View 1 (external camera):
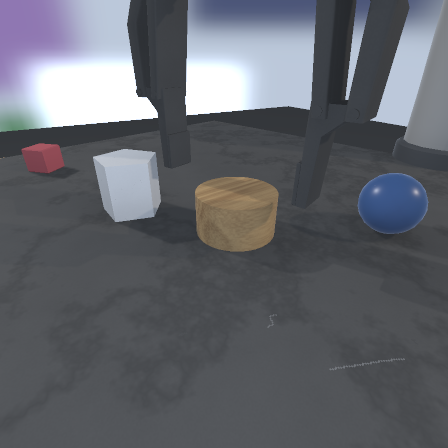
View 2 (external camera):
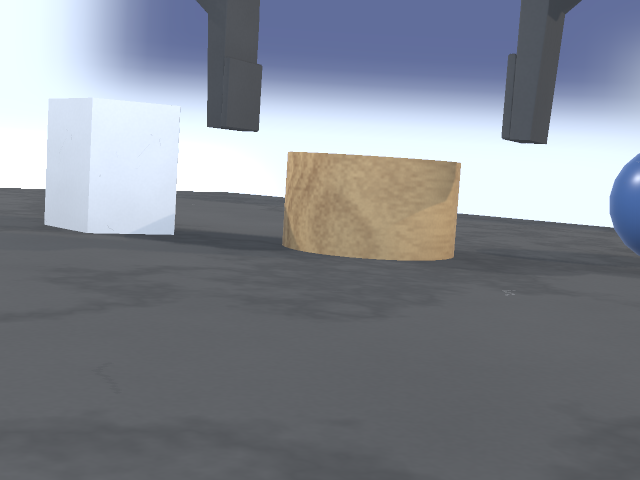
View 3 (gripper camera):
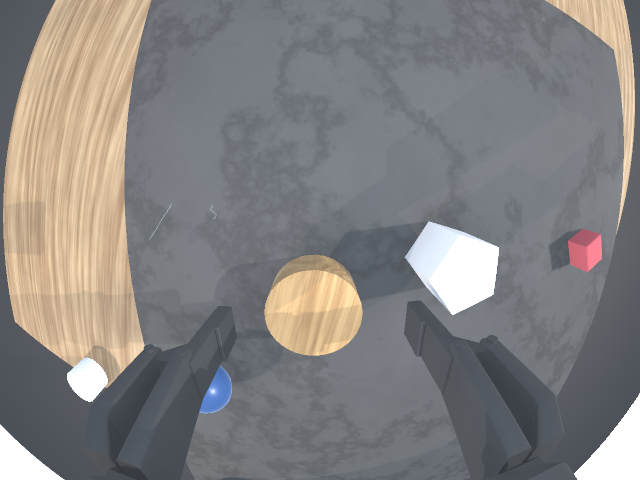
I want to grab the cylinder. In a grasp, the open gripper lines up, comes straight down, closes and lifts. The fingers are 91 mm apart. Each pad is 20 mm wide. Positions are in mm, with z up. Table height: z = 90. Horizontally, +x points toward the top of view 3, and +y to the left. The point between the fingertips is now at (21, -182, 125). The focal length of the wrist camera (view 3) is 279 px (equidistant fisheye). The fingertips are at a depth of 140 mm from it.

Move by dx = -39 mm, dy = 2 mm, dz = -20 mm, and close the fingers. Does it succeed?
No.

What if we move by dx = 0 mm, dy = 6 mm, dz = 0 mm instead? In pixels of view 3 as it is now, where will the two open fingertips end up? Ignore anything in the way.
(223, 321) and (394, 318)

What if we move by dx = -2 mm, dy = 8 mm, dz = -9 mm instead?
(226, 317) and (387, 314)

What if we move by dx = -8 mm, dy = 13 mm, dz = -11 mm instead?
(219, 322) and (376, 321)
